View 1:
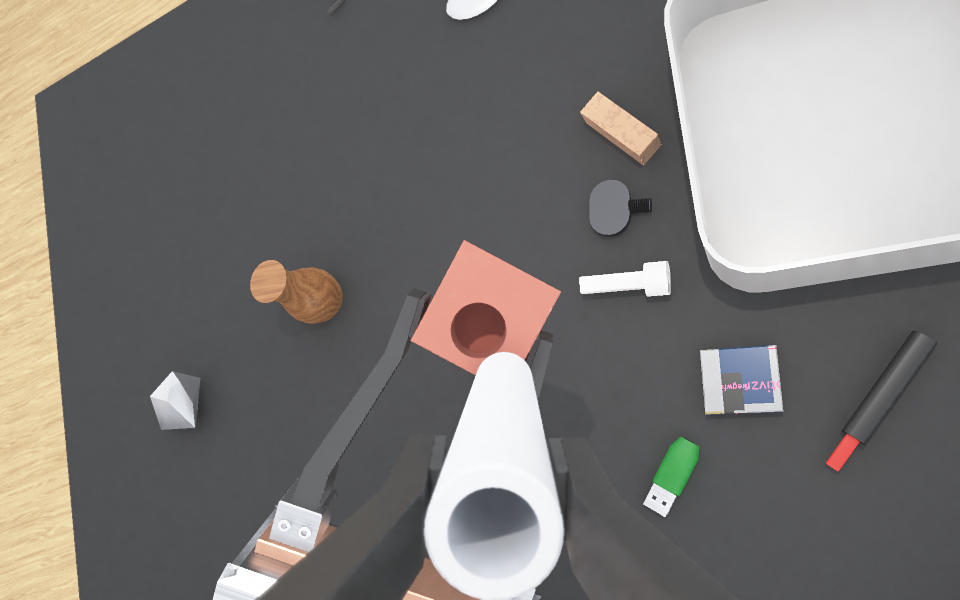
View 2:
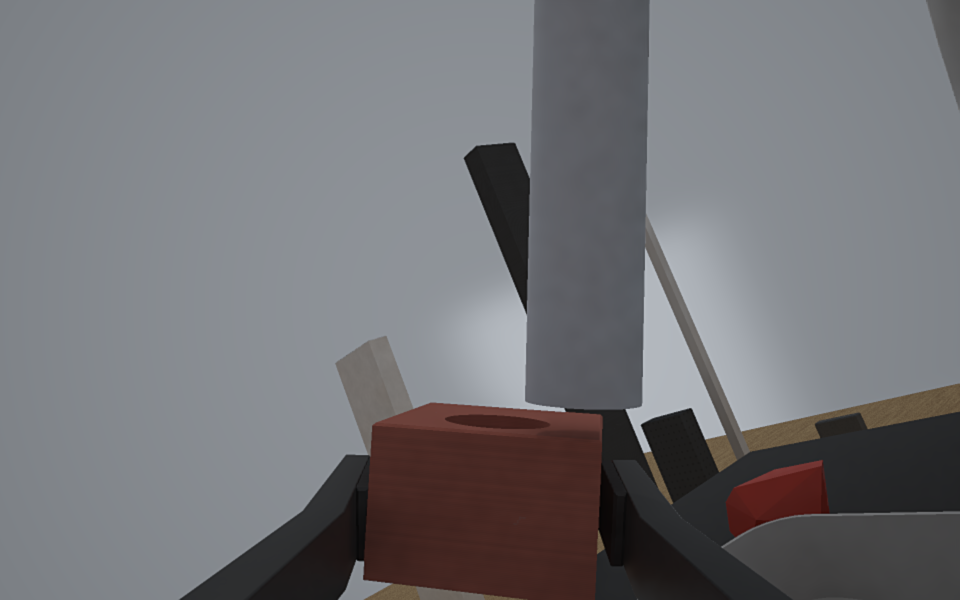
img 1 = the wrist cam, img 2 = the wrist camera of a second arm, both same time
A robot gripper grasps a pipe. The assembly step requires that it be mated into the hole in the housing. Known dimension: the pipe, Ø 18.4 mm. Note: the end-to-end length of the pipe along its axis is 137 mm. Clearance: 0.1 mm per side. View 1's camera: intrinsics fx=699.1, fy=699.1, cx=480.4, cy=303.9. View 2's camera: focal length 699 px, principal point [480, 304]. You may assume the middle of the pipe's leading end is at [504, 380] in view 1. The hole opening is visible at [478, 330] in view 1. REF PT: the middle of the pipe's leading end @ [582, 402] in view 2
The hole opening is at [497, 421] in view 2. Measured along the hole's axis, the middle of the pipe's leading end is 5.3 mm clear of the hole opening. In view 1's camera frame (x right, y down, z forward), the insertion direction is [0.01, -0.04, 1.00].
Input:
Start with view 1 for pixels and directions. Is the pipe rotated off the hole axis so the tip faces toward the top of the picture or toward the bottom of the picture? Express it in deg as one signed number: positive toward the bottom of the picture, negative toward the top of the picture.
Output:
0

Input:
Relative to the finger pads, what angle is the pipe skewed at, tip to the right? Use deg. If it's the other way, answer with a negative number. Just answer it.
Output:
+2

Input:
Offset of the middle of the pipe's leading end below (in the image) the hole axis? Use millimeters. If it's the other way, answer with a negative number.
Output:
+15.9

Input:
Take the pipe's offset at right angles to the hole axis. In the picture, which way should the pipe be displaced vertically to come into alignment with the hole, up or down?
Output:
Up

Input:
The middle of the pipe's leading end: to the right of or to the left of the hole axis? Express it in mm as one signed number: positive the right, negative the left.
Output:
+8.5

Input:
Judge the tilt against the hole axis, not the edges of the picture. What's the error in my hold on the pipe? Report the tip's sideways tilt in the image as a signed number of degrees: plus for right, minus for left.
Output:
2°

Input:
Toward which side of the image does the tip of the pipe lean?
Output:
Right
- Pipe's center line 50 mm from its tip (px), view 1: [502, 409]
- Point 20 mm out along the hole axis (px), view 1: [477, 335]
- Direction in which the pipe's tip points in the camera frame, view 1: [0.04, -0.04, 1.00]
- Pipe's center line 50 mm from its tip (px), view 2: [589, 90]
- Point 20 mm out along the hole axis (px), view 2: [503, 308]
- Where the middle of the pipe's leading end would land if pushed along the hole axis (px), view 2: [581, 435]
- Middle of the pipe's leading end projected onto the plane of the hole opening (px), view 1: [503, 377]

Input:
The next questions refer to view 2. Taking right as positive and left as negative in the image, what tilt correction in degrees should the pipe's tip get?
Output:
-2°
